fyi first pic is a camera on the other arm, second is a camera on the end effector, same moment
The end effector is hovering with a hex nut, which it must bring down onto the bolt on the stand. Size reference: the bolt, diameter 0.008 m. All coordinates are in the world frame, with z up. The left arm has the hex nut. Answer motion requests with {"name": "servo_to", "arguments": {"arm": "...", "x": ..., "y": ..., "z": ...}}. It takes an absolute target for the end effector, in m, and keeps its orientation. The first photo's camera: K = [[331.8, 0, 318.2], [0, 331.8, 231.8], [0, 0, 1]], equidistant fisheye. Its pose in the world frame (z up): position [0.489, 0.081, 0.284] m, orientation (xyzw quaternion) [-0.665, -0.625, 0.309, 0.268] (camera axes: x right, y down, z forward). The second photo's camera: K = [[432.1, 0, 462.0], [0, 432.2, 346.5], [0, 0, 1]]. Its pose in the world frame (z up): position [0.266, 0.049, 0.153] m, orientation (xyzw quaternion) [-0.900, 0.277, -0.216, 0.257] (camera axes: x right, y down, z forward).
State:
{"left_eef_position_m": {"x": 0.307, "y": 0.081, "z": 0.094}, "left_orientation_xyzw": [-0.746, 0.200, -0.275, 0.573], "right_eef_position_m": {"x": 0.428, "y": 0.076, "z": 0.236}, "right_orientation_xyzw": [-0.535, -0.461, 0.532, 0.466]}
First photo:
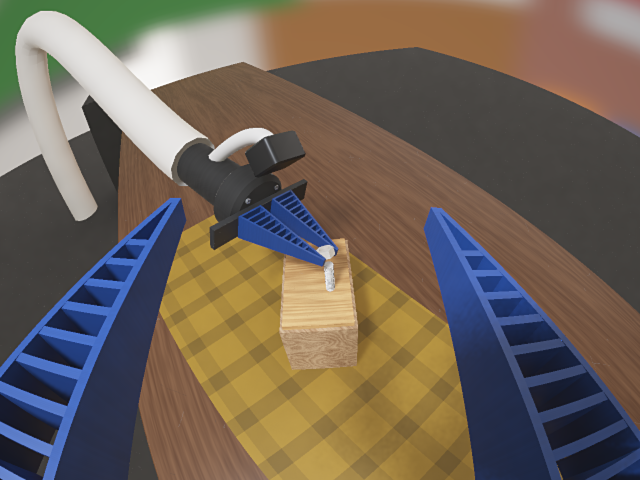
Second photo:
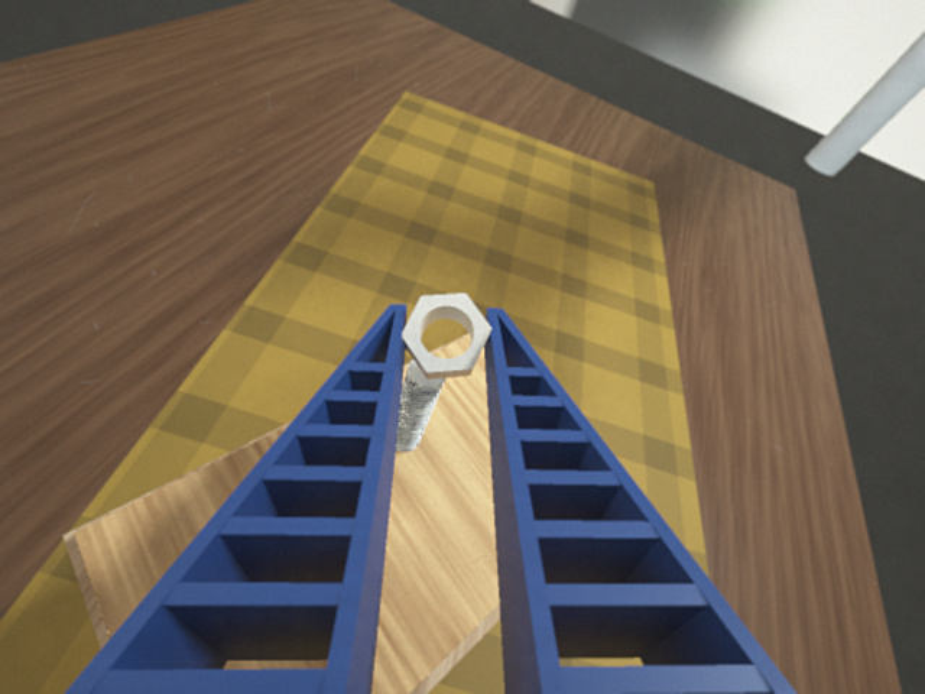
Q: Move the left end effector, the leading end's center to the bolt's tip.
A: {"name": "servo_to", "arguments": {"arm": "left", "x": 0.306, "y": 0.082, "z": 0.084}}
